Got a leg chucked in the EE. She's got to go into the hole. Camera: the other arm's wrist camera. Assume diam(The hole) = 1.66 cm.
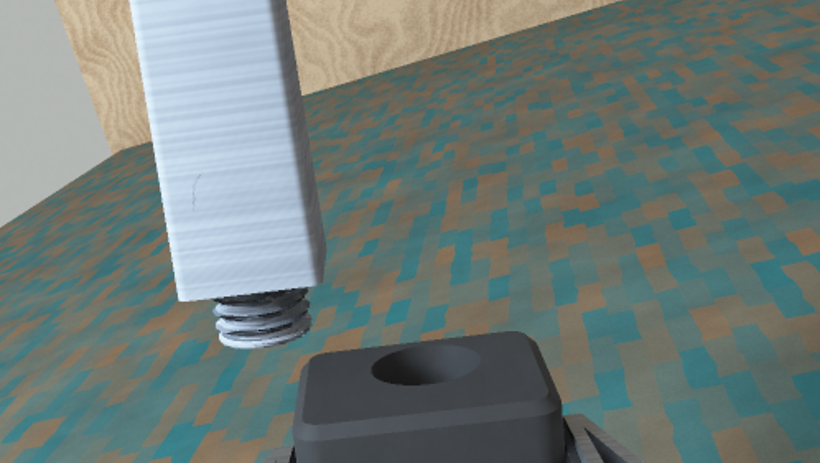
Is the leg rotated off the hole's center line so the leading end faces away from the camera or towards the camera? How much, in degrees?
0.0°
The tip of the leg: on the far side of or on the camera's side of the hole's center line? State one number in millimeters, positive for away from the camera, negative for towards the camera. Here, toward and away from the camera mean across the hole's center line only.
+17.9
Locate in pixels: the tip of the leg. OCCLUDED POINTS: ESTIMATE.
(265, 333)
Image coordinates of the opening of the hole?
(425, 364)
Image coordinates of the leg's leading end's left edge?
(222, 339)
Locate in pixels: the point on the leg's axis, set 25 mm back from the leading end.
(241, 183)
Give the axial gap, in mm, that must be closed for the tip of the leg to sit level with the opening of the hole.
2.5 mm
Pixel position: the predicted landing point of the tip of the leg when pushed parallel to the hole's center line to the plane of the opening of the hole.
(268, 347)
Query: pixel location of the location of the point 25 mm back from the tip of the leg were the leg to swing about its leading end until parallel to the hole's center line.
(241, 183)
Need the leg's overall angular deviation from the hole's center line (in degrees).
0.0
